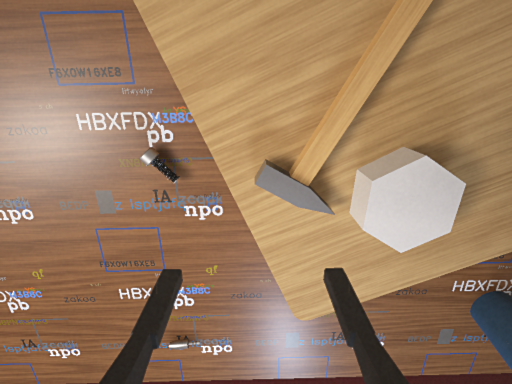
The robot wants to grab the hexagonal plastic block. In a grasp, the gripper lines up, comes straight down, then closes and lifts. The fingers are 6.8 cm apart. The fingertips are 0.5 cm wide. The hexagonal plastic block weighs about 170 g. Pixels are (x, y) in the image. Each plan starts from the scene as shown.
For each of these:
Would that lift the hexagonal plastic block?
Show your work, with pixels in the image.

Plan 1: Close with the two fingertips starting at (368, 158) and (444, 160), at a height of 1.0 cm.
Way in: clear.
The fingers overlap it by 2.5 cm from their tips.
They meet a corner or a slope.
That's too steep for friction to hold.
Answer: No.

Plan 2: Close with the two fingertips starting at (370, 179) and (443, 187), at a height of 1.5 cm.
Way in: a finger hits the hexagonal plastic block at (377, 190).
Answer: No.
